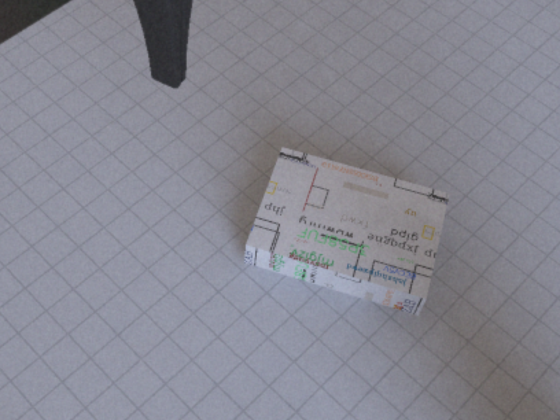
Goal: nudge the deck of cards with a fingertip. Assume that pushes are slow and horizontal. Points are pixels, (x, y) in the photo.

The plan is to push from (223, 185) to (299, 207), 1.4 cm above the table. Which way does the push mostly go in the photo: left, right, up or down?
right

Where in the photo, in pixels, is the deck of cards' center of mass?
(347, 227)

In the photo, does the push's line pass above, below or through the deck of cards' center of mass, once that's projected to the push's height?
Through it

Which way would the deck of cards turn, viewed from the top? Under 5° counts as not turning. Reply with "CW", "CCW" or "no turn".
no turn
